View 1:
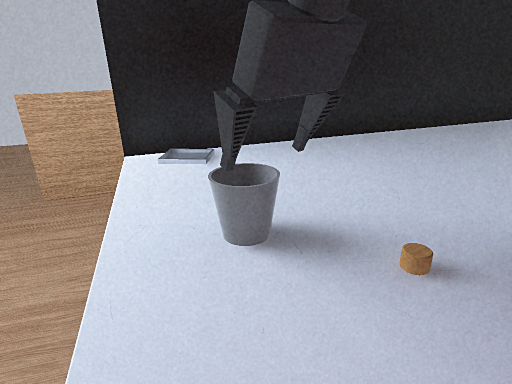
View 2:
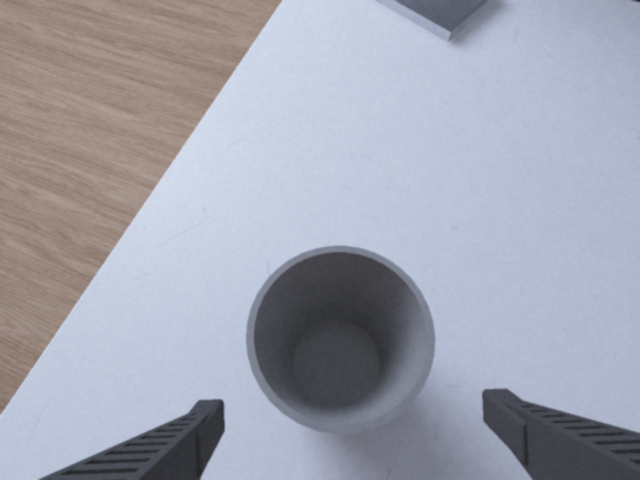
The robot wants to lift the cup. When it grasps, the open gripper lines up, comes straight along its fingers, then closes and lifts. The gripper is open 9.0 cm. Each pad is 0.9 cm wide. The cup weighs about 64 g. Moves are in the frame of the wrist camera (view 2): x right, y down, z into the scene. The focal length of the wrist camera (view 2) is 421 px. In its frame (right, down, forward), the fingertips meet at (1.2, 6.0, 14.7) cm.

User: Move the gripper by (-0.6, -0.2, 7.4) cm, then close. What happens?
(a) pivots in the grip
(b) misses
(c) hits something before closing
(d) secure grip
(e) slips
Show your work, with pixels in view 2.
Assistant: Open fingertips: (246, 353) and (417, 347)
Their height above the table: 4.1 cm
Way in: clear.
The fingers overlap it by 4.4 cm from their tips.
Width at the pads: 7.8 cm
Once gripped, the pads press on it about 10° from head-on.
Weight: about 64 g
Center of mass: (337, 350)
The pads can hold that.
Answer: d

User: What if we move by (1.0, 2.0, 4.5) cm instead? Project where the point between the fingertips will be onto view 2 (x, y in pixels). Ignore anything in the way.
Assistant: (366, 414)

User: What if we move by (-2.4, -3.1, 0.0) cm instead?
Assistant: (285, 323)

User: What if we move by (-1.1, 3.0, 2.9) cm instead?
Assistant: (321, 454)

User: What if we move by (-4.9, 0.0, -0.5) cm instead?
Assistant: (210, 416)

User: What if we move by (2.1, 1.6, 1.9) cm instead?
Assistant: (404, 431)

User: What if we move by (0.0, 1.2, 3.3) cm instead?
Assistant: (346, 406)
